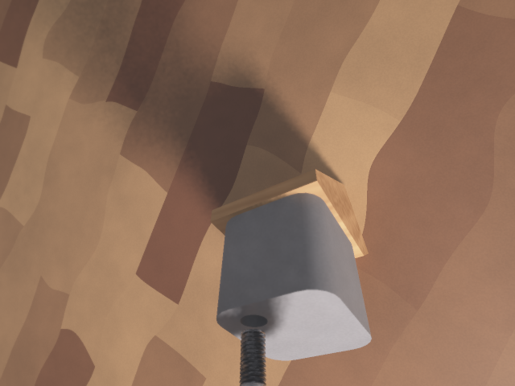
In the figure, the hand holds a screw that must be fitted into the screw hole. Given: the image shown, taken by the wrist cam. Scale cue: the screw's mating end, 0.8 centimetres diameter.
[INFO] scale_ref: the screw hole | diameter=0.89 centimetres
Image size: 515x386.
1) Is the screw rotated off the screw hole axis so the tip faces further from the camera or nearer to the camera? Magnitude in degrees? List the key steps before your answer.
If it were straight, the screw would be seen about 67° from end-on
It's seen about 66° from end-on
Its tail end leans 67 - 66 = 1° nearer to the camera, so its tip points further from the camera
Answer: Further, 1°
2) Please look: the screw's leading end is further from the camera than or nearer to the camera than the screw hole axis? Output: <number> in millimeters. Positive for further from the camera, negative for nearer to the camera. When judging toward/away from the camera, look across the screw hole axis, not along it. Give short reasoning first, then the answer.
Tip at (253, 333), screw hole at (253, 321)
Gap along the axis ≈ 3.4 mm
Pushed straight in, it lands at (253, 323)
Its miss has a component of 2.3 px further from the camera
Scale that way ≈ 1.37 px/mm
Offset = 2.3 / 1.37 = 1.7 mm
Answer: 1.7
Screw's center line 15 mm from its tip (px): (252, 384)
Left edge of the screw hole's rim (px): (240, 320)
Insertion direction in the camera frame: [0.03, -0.72, 0.69]
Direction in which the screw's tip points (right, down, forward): [0.01, -0.70, 0.71]
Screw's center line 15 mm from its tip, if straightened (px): (251, 385)
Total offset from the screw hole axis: 1.7 mm
